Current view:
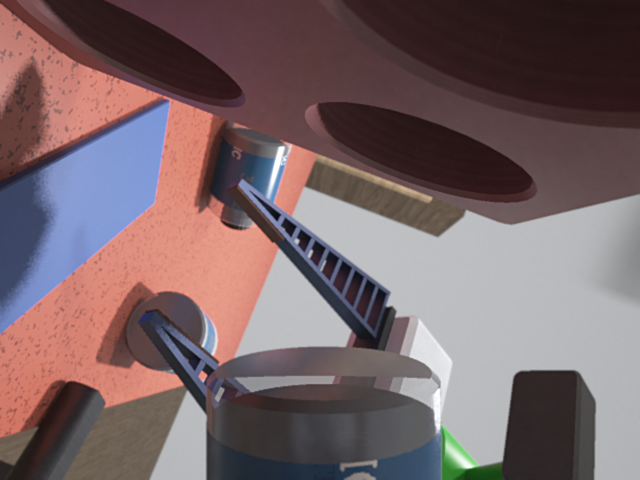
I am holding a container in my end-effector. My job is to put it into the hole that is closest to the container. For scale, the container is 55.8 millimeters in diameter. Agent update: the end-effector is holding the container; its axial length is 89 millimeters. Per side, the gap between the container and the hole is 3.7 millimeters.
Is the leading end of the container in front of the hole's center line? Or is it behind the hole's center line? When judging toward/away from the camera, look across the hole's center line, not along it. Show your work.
Leading end at (323, 367), hole at (415, 158)
Gap along the axis ≈ 60.9 mm
Pushed straight in, it lands at (411, 136)
Its miss has a component of 18.4 px toward the viewer
Scale that way ≈ 1.04 px/mm
Offset = 18.4 / 1.04 = 17.7 mm
Answer: In front

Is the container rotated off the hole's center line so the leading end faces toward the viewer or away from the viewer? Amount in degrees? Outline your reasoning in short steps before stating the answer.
If it were straight, the container would be seen about 100° from end-on
It's seen about 104° from end-on
Its tail end leans 104 - 100 = 4° away from the viewer, so its leading end points toward the viewer
Answer: Toward, 4 degrees

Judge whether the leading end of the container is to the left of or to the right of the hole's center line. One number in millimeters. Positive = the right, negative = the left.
-3.0

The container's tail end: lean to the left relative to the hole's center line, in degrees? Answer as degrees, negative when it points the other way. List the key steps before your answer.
Leading end at (323, 367)
20 mm back along its center line: (323, 450)
If it were straight, that would be at (293, 446)
The difference has a component of 29.4 px to the right
At about 4.16 px/mm, that's 29.4 / 4.16 = 7.1 mm
Its tail end leans asin(7.1 / 20) = 21° that way, so its leading end points to the left
Answer: -21
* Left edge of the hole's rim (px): (311, 121)
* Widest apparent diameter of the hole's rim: 230 px
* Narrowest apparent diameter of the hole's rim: 61 px
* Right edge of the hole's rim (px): (523, 196)
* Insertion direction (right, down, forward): [0.36, -0.93, 0.05]
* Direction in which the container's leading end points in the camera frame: [0.00, -1.00, 0.00]
